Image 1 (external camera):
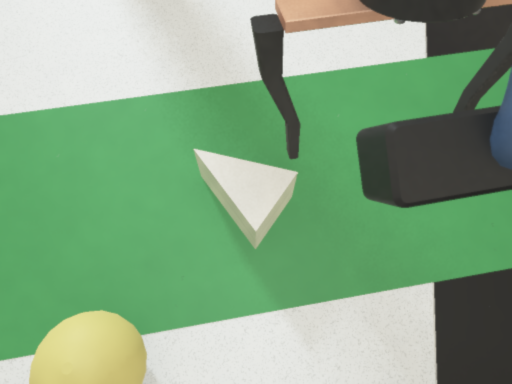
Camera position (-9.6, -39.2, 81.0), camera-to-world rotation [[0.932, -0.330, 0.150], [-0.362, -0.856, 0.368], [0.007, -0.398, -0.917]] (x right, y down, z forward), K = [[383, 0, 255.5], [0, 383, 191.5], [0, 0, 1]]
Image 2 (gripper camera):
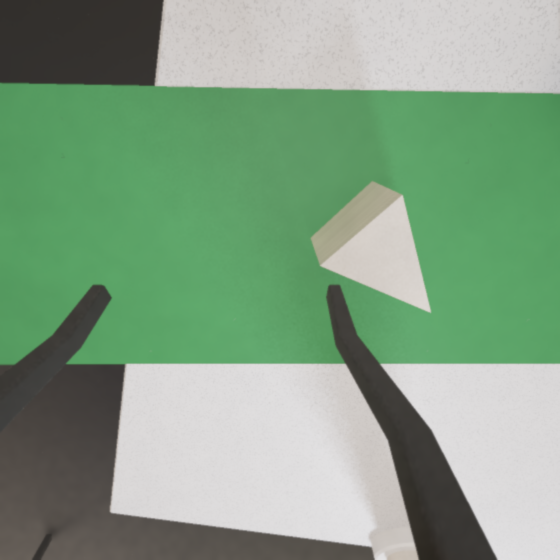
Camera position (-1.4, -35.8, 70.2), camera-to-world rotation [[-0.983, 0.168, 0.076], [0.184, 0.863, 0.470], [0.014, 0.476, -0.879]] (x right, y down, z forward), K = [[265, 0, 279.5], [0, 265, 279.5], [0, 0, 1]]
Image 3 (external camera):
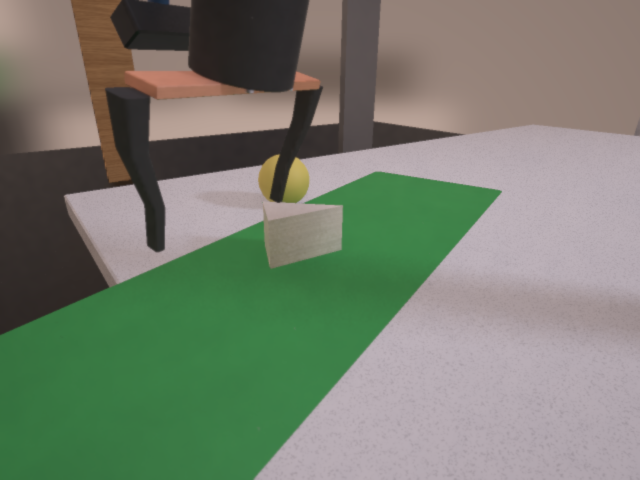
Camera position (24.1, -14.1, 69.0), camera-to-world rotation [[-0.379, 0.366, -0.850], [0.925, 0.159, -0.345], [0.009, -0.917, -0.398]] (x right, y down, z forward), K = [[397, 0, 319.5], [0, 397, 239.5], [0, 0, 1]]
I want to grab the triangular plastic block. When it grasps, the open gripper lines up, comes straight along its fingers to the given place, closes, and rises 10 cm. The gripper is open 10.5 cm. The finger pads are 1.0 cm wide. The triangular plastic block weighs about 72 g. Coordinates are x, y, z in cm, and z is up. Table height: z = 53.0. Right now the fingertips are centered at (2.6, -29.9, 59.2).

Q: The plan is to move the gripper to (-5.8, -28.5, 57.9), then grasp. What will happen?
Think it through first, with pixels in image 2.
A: Open fingertips: (285, 275) and (484, 275)
Their height above the table: 4.9 cm
Way in: clear.
Between the pads: nothing. They close 0.4 cm short of it.
Answer: The fingers miss it, and close on air.
